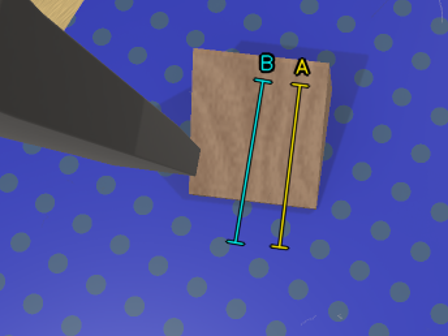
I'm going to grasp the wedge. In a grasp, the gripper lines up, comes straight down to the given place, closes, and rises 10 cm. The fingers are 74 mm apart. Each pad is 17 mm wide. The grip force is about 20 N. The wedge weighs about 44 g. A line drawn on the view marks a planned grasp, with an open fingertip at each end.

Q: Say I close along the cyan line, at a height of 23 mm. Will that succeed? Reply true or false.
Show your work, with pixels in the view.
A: Open fingertips: (235, 242) and (262, 81)
Way in: a finger hits the wedge at (241, 57).
Answer: false
